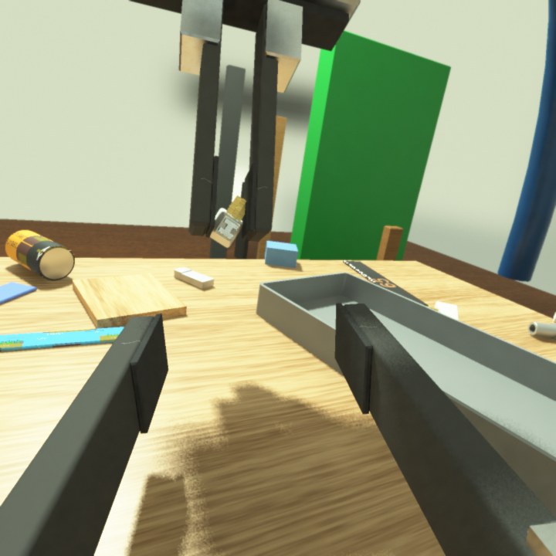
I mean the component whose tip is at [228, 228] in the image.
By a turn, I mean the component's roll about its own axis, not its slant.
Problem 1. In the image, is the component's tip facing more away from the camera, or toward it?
Toward
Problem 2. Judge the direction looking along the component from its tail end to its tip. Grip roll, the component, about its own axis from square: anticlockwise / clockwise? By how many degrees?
28° anticlockwise
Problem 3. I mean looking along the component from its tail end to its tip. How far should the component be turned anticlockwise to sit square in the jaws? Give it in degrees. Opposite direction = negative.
-28
